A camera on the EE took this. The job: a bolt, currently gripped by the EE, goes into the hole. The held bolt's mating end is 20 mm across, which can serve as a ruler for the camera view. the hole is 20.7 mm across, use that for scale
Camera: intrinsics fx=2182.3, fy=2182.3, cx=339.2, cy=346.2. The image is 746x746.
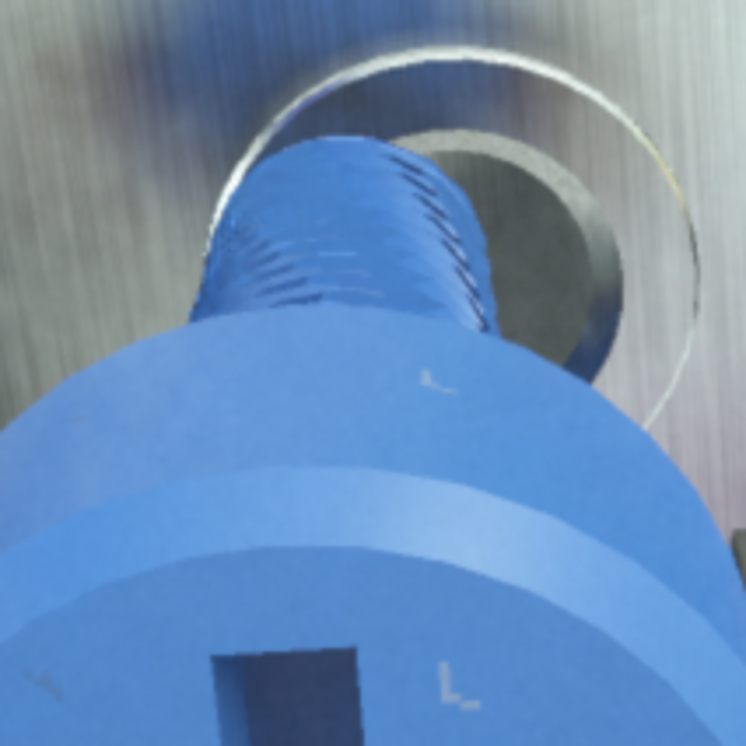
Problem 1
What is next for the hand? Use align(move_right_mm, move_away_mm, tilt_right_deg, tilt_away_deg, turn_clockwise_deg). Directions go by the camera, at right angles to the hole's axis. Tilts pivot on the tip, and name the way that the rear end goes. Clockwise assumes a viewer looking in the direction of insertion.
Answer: align(7.2, 3.7, 1, 0, 0)
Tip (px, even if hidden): (346, 266)
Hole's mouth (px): (451, 297)
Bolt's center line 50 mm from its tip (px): (331, 592)
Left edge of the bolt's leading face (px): (218, 277)
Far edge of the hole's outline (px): (462, 429)
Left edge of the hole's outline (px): (307, 311)
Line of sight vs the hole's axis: 20°
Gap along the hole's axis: 1.7 mm
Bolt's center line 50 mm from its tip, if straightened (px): (355, 597)
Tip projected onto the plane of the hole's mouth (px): (346, 258)
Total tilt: 1°
